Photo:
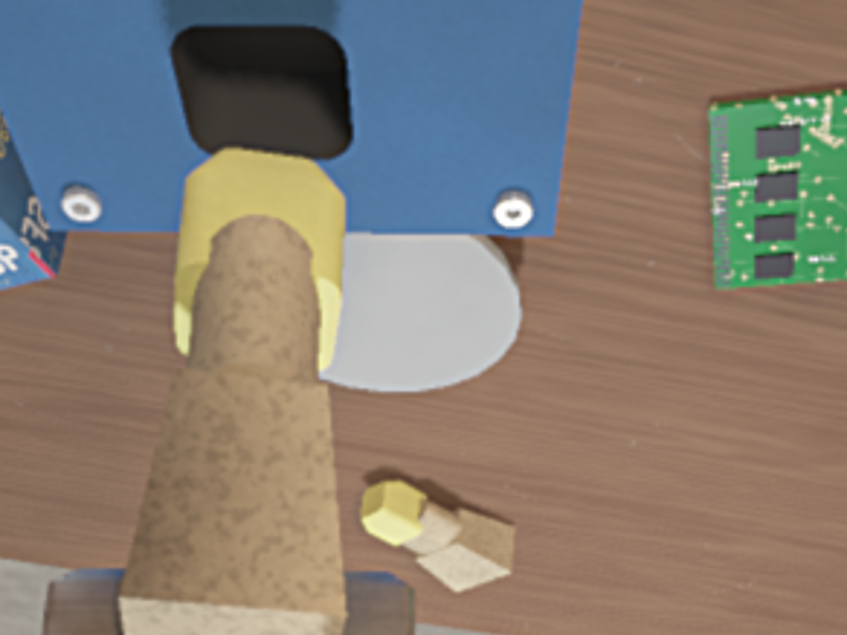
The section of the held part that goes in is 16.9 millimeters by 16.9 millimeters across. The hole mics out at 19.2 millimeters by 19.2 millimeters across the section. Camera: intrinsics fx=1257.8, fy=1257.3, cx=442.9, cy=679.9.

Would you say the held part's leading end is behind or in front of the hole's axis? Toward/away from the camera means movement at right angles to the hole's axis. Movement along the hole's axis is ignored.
Behind

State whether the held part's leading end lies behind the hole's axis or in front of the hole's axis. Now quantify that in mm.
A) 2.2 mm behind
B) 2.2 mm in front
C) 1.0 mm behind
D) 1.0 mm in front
A

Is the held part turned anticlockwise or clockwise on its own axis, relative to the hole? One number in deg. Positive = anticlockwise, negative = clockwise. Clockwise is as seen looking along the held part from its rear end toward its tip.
-10

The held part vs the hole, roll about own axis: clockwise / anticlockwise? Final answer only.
Clockwise

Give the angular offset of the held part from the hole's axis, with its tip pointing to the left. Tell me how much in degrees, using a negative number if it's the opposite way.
0
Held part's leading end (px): (266, 193)
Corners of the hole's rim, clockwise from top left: (161, 23), (345, 25), (356, 161), (194, 160)
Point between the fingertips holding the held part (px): (237, 580)
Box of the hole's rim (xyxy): [161, 23, 356, 161]
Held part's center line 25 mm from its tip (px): (252, 385)
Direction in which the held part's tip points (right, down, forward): [0.01, -0.93, 0.36]
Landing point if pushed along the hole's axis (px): (272, 113)
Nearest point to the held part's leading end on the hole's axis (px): (258, 177)
